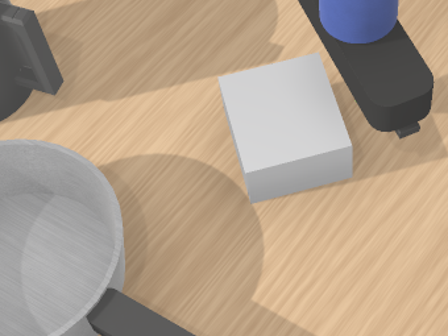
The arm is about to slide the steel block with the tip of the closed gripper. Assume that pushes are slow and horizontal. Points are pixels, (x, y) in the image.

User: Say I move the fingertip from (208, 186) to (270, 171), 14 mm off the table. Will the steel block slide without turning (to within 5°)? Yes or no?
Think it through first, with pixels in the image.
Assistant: In the image, it goes mostly right.
The center of mass is at (285, 127).
The push's line passes below the center of mass.
Pushing right, below the center of mass, turns it counterclockwise.
Answer: No
